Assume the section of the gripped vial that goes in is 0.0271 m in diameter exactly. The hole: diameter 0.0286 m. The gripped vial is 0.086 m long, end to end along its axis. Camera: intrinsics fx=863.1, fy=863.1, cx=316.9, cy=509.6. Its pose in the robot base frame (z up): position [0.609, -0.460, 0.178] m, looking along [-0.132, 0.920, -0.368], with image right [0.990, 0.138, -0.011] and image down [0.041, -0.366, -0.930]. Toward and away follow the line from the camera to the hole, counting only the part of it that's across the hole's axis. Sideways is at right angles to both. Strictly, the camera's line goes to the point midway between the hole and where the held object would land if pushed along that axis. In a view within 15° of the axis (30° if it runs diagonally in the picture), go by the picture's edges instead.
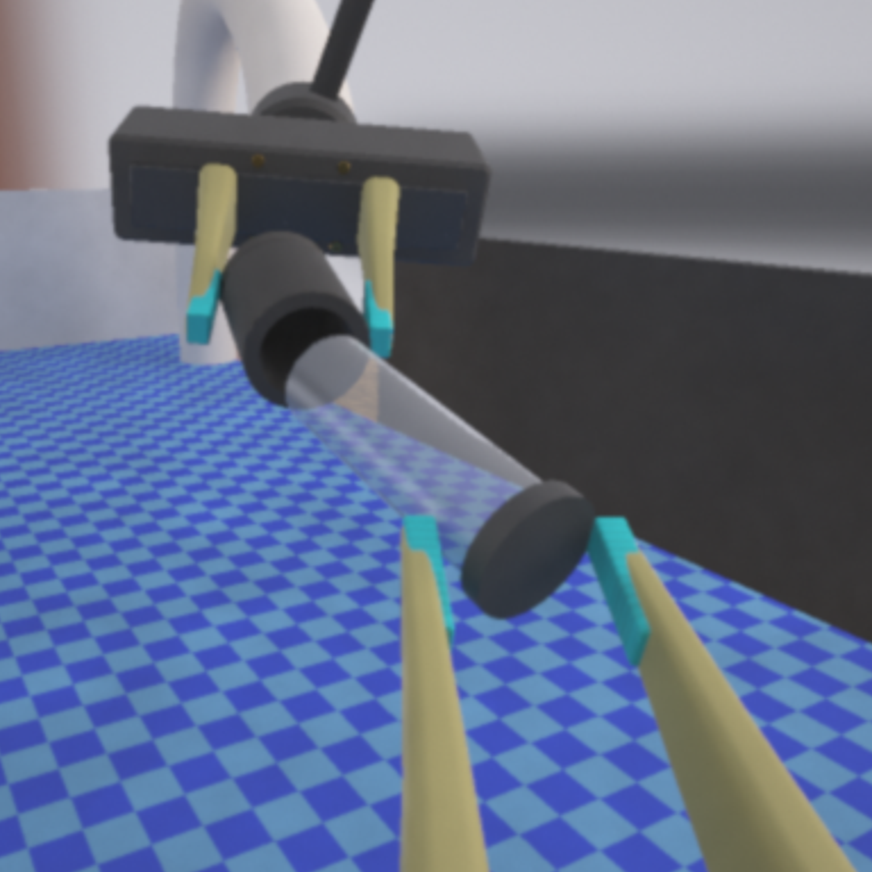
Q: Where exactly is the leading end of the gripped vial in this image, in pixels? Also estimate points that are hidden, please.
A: (326, 379)
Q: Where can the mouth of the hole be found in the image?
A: (307, 353)
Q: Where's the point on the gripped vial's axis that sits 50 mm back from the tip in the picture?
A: (436, 473)
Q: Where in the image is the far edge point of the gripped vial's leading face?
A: (339, 409)
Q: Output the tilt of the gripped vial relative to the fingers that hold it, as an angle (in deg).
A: 32 deg
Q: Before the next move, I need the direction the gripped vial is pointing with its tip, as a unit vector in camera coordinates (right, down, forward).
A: [-0.52, -0.55, 0.66]
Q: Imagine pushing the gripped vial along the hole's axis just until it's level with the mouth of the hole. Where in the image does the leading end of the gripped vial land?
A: (315, 356)
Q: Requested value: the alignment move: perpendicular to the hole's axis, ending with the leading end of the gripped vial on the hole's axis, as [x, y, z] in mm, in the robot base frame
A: [-1.9, -1.1, 1.2]
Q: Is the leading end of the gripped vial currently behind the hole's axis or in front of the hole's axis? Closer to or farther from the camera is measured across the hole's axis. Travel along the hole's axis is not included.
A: Behind
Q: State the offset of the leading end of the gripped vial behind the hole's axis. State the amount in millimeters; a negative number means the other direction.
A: 2
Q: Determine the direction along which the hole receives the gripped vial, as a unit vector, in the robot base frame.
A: [-0.35, 0.89, 0.28]
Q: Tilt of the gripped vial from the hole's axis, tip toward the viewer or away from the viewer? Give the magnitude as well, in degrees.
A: Toward, 9 deg
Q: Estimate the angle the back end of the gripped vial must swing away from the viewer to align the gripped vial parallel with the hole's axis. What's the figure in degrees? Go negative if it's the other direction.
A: -9
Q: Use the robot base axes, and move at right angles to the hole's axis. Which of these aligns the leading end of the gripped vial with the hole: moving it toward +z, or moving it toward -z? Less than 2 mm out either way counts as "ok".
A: ok
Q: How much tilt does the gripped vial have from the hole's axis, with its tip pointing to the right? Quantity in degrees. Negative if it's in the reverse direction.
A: -16
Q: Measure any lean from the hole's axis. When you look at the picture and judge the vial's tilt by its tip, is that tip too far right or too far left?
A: The tip is too far left.
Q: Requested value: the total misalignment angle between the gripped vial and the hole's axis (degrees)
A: 18 deg
